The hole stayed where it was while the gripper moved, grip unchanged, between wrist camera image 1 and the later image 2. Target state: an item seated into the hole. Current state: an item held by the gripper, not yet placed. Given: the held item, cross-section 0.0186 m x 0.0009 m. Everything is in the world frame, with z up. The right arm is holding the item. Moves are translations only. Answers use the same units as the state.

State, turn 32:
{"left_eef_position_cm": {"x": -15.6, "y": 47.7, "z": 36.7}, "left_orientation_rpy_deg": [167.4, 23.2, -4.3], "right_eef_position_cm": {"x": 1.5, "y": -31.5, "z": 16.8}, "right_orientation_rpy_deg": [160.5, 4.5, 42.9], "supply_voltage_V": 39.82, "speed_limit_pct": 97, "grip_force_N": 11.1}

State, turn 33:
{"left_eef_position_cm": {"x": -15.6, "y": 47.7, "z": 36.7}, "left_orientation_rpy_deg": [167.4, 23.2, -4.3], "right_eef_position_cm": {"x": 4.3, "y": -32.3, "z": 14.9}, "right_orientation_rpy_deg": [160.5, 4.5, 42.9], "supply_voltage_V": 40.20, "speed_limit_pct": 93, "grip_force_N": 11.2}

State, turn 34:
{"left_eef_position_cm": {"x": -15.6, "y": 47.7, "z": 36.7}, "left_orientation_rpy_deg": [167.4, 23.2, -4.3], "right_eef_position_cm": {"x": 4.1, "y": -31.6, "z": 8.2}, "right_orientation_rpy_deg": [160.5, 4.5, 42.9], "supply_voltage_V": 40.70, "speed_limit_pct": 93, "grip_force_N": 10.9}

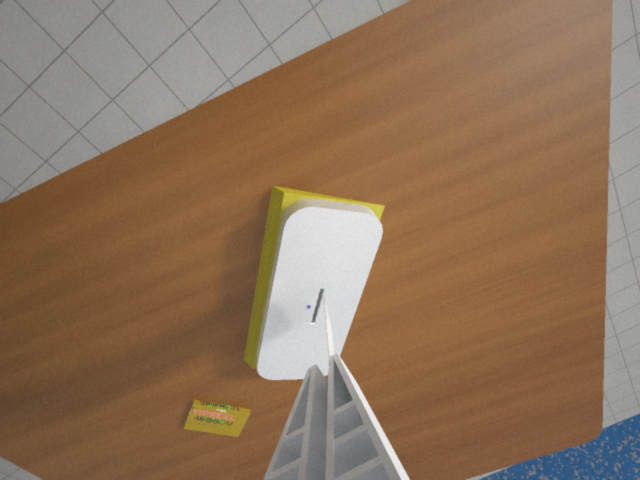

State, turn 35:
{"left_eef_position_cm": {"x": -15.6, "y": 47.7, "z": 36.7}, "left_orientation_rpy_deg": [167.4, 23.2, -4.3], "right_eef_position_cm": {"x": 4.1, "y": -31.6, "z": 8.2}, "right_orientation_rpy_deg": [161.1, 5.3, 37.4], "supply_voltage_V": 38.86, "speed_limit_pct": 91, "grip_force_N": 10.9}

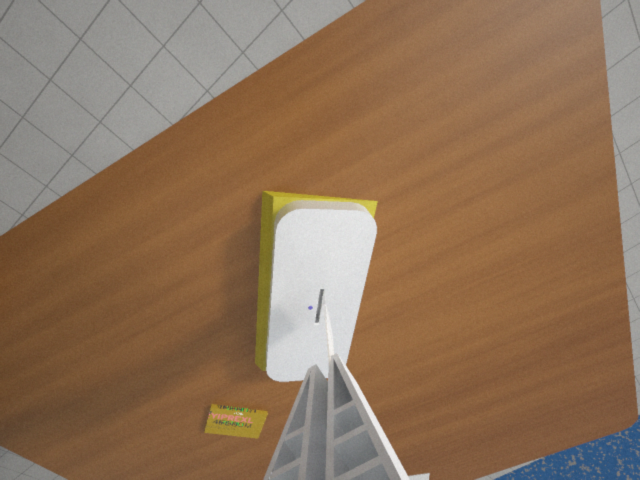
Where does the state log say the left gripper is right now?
{"x": -15.6, "y": 47.7, "z": 36.7}

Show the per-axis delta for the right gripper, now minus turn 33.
{"x": -0.2, "y": 0.7, "z": -6.7}

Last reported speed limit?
91%
